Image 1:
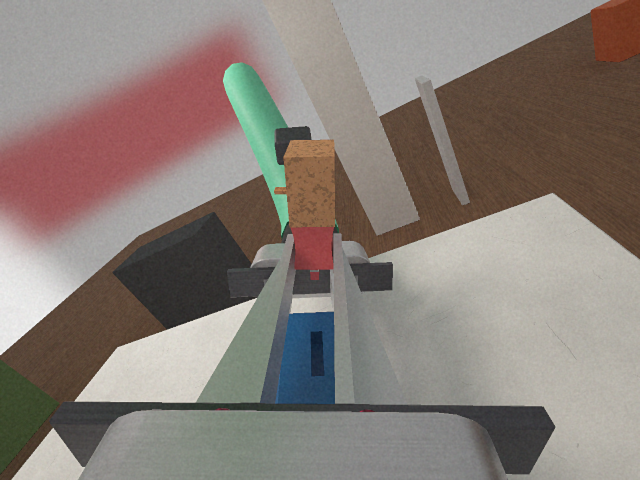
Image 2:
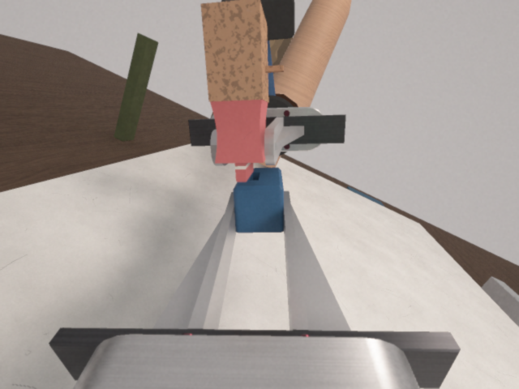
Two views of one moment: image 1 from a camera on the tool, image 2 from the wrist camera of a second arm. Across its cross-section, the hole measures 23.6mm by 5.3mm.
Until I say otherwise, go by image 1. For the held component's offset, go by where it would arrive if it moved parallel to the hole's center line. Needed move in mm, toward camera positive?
47.1 mm

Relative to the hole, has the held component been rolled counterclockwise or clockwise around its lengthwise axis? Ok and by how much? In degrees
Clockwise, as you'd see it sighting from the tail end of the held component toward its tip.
Clockwise, 4°

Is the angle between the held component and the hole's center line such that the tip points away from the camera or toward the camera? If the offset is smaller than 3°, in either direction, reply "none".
none
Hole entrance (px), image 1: (317, 352)
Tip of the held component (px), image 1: (315, 267)
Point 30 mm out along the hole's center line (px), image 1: (314, 298)
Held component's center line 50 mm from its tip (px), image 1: (312, 178)
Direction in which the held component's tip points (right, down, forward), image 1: [0.03, 0.86, 0.51]
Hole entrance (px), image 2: (255, 176)
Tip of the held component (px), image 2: (245, 176)
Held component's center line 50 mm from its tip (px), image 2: (239, 54)
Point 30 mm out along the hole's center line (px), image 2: (253, 127)
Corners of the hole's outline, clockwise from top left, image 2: (252, 172), (260, 172), (258, 180), (249, 180)
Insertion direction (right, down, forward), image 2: [0.03, 0.96, 0.28]
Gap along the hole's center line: 10.6 mm
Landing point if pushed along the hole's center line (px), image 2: (246, 198)
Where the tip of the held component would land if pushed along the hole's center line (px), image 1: (316, 283)

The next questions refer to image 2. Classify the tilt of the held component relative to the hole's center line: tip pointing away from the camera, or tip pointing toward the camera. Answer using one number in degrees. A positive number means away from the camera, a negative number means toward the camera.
0

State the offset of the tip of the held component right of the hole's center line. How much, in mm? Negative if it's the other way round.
-5.2

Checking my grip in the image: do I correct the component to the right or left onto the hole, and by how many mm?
Right, 5.2 mm
